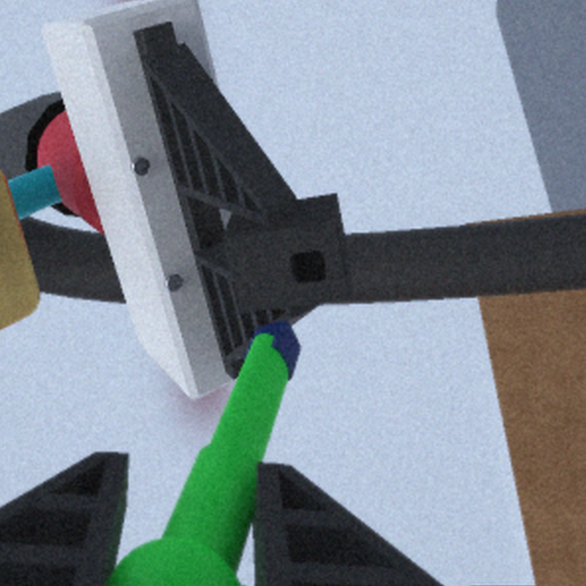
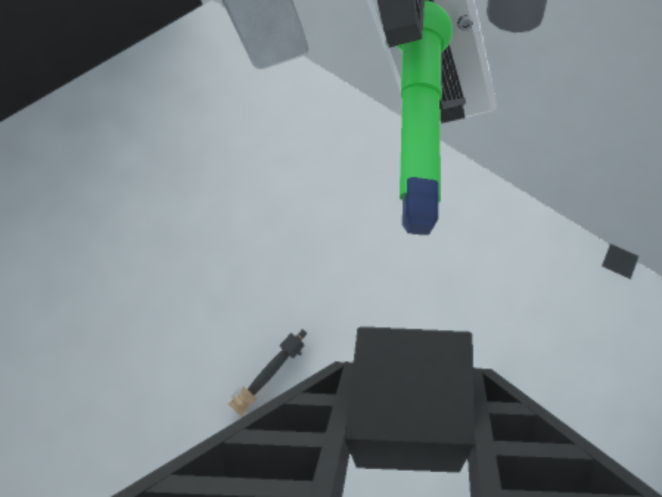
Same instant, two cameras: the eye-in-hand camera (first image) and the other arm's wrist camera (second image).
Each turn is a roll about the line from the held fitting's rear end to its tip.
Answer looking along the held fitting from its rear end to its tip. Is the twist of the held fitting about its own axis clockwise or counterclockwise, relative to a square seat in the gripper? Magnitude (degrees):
30° counterclockwise
